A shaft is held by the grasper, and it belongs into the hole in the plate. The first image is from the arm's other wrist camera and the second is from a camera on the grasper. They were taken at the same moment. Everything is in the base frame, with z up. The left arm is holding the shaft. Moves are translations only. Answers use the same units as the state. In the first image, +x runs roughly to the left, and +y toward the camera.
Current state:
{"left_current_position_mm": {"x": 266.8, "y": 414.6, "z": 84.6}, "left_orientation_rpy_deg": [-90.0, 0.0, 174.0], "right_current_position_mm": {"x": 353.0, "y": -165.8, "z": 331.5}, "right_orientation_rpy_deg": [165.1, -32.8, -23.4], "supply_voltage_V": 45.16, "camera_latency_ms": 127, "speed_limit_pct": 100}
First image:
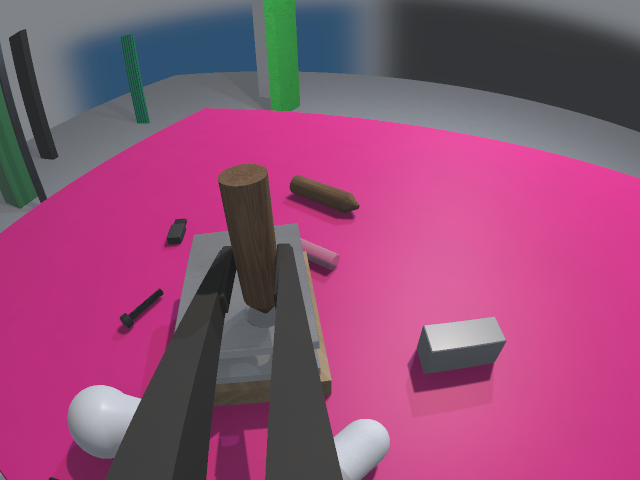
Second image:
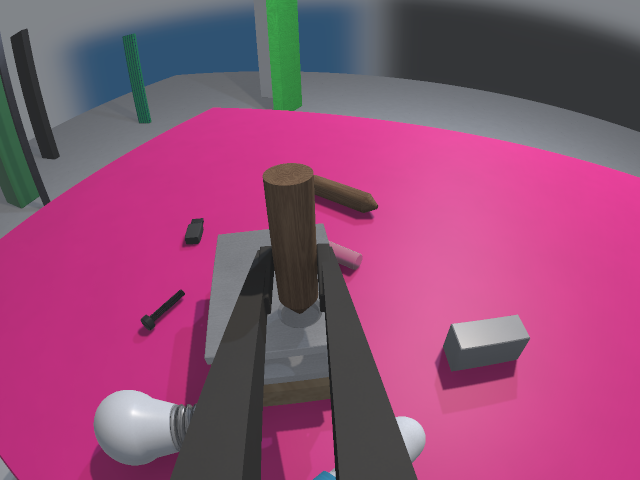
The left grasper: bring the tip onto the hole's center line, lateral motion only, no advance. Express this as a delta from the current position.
{"x": -0.1, "y": 0.0, "z": 0.0}
